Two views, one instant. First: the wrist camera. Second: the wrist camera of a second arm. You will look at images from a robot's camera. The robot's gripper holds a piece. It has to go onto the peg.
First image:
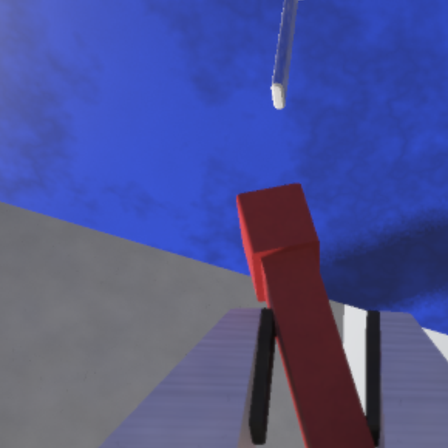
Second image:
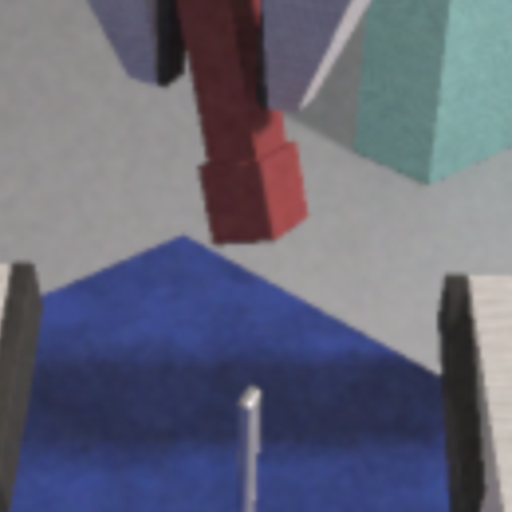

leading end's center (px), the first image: (270, 214)
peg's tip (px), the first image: (278, 97)
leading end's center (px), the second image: (261, 231)
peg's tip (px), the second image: (249, 395)
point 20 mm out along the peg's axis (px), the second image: (253, 279)
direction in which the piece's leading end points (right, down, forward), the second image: [0.17, 0.94, 0.31]
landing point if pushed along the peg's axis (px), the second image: (255, 381)
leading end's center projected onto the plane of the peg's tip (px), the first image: (282, 116)

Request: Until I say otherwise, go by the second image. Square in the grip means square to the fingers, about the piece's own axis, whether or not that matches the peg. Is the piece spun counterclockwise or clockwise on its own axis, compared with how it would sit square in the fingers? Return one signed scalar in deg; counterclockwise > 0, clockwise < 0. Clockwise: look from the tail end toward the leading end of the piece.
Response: -2

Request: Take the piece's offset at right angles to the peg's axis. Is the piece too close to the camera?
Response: No.

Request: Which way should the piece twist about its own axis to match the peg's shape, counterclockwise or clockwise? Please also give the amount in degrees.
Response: 4° counterclockwise

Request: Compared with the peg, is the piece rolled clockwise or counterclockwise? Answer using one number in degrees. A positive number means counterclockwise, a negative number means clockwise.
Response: -4

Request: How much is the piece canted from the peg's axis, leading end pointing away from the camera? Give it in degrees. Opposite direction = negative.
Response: -16

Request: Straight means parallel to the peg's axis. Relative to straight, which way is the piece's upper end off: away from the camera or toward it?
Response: Its upper end is off away from the camera.

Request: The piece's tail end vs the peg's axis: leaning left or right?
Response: left

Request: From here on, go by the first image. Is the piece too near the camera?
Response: No

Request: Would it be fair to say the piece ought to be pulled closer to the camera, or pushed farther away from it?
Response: pulled
